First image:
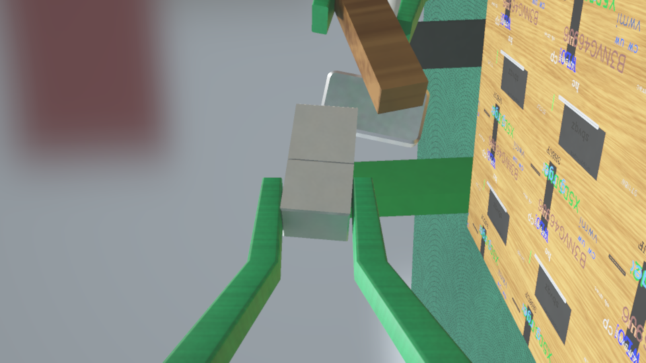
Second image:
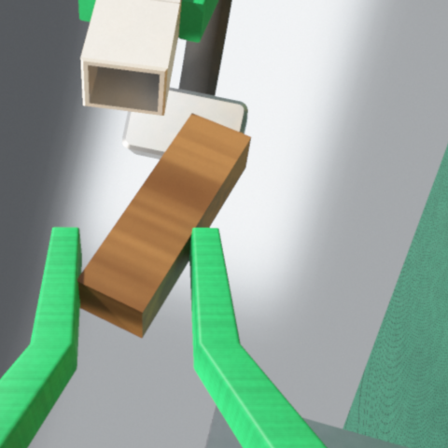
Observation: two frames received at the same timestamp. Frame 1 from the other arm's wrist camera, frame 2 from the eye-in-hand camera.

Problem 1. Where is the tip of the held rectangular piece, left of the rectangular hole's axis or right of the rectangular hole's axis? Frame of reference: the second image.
Right
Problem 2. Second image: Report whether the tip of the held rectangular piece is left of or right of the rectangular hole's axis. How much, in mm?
Right, 18 mm
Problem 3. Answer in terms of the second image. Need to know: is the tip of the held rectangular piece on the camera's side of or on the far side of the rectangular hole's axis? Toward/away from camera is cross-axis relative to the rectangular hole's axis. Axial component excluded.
Far side
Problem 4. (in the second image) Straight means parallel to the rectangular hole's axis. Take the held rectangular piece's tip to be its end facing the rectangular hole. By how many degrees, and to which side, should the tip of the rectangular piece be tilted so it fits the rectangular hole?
20° to the left
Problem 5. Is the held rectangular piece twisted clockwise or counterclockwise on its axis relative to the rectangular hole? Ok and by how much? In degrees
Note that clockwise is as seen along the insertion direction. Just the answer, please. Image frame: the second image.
Counterclockwise, 1 deg
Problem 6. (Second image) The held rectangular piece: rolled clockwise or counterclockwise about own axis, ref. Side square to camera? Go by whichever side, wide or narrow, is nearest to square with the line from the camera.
Counterclockwise
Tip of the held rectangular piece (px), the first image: (402, 98)
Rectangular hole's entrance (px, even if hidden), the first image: (326, 120)
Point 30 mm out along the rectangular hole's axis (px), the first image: (336, 36)
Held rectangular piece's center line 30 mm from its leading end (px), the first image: (364, 15)
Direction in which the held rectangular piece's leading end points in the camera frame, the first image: [0.25, 0.80, -0.55]
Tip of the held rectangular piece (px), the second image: (219, 140)
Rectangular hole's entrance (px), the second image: (123, 89)
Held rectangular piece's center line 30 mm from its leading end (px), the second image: (137, 267)
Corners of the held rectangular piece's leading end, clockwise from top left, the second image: (191, 112), (251, 136), (246, 167), (189, 144)
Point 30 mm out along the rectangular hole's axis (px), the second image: (91, 231)
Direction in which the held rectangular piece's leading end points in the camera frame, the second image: [0.47, -0.73, 0.50]
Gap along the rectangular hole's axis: 2 mm
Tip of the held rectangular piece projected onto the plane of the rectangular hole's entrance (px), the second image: (220, 131)
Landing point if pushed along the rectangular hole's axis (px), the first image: (402, 104)
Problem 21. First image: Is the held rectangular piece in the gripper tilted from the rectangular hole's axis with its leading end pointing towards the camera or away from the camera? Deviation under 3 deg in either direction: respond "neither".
neither
